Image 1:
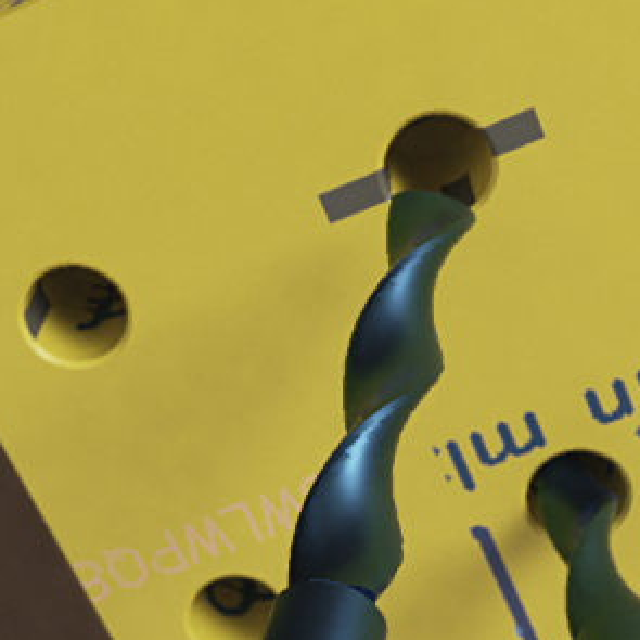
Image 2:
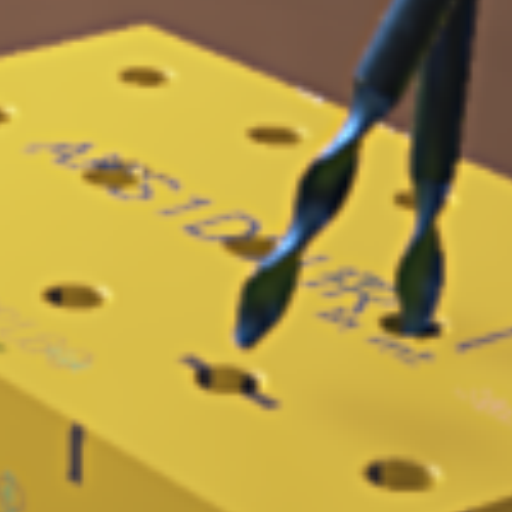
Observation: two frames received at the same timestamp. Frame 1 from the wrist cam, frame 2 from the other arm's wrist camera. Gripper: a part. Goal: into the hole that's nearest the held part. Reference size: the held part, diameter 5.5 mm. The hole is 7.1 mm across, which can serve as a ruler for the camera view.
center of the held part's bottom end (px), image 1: (433, 209)
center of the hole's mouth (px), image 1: (438, 168)
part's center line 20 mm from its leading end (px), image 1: (375, 436)
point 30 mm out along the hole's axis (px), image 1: (478, 366)
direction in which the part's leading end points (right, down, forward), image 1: [0.22, -0.63, 0.75]
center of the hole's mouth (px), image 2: (228, 379)
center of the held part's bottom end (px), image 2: (243, 337)
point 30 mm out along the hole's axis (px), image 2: (252, 111)
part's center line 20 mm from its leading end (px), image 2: (327, 181)
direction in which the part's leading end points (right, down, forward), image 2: [-0.30, 0.75, 0.59]
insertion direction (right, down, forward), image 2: [0.02, 0.88, 0.48]
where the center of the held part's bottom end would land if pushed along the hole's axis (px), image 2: (239, 381)
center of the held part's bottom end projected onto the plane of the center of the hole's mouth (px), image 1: (429, 183)
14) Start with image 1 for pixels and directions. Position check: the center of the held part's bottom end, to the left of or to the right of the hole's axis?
left
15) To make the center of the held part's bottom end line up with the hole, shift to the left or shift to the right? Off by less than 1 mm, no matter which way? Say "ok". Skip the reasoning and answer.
ok
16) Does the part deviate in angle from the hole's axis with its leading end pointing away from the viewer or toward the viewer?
toward
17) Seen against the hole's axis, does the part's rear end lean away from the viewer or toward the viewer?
away
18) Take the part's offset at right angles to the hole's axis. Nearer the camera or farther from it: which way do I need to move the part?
Nearer the camera.
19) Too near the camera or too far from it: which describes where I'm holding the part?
Too far from it.
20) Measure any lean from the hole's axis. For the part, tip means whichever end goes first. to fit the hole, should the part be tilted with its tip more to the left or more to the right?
left
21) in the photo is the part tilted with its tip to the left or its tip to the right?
right
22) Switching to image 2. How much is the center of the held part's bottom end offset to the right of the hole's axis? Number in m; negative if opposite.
0.0011
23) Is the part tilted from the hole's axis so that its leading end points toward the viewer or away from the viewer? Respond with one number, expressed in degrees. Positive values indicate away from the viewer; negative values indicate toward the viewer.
5
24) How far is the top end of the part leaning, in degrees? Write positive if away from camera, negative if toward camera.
-5°
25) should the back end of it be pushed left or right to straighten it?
left
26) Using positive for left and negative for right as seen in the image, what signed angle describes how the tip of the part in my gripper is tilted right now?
20°
